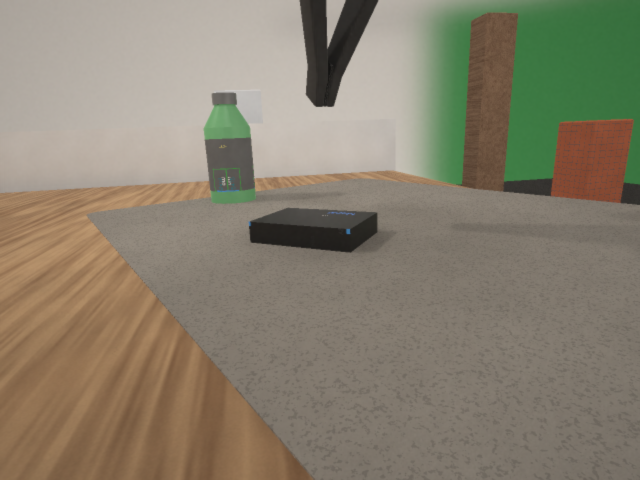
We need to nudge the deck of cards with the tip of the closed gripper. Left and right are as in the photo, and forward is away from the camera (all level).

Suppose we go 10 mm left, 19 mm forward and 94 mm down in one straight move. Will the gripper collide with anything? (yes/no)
yes
